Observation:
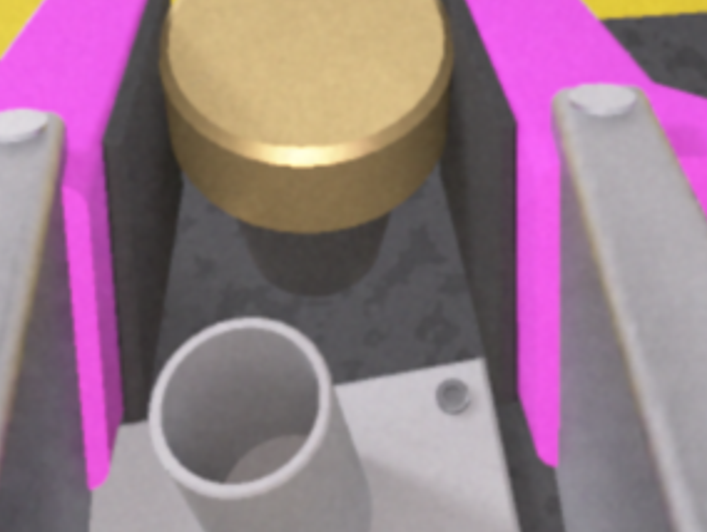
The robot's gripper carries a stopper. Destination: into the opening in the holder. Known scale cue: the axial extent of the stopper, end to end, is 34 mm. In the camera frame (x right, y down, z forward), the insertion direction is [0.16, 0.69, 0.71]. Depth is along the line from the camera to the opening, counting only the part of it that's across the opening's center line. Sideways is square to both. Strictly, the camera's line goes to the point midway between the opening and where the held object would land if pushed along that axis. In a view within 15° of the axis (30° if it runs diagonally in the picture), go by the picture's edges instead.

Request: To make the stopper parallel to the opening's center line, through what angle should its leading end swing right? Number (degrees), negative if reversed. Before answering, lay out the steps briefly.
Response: Leading end at (314, 236)
30 mm back along its center line: (307, 60)
If it were straight, that would be at (260, 68)
The difference has a component of 46.4 px right
At about 10.75 px/mm, that's 46.4 / 10.75 = 4.3 mm
Its rear end leans asin(4.3 / 30) = 8° that way, so its leading end points left
Answer: 8
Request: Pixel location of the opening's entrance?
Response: (239, 402)
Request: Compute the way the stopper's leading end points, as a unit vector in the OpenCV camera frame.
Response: [0.01, 0.71, 0.70]
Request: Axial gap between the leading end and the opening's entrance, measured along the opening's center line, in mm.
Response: 28.1 mm
